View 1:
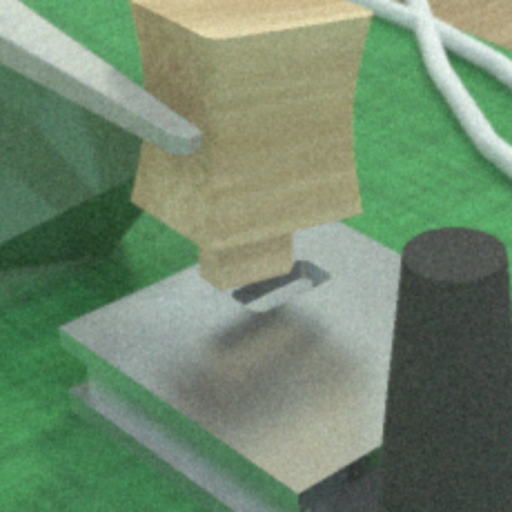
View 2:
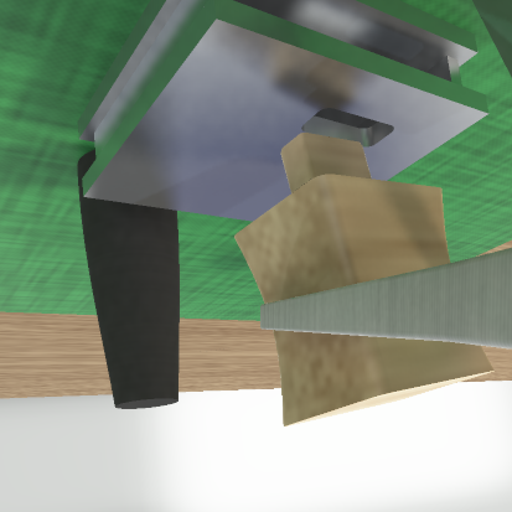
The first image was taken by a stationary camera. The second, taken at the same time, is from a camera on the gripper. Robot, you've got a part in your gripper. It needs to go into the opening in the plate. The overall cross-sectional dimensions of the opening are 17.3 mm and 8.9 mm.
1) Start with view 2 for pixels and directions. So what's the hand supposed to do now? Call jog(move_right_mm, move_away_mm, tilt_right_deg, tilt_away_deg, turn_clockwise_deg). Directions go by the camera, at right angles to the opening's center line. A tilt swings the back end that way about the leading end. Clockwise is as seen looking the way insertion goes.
jog(5.4, 4.9, -7, -3, -5)
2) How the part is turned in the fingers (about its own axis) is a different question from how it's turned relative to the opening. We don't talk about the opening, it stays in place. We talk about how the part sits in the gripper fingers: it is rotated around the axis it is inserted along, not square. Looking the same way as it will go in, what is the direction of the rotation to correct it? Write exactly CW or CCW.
CCW
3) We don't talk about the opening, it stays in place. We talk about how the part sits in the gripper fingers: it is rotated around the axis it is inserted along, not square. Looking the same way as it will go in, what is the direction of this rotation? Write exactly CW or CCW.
CW
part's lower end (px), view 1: (245, 274)
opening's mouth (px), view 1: (281, 285)
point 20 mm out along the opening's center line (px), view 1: (275, 184)
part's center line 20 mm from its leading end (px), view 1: (248, 165)
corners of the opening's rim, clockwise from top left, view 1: (226, 294), (302, 257), (335, 276), (259, 314)
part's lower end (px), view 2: (321, 146)
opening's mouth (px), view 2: (348, 128)
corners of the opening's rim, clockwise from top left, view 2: (297, 130), (324, 105), (398, 127), (369, 148)
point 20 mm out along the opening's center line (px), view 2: (363, 229)
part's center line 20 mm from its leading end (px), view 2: (350, 251)
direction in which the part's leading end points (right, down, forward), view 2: [-0.26, -0.96, 0.10]
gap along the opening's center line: 5.3 mm
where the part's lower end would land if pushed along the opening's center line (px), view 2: (317, 119)
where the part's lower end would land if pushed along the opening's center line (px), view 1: (247, 300)
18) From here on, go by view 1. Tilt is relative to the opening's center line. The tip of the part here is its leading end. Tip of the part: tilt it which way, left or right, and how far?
5° to the right
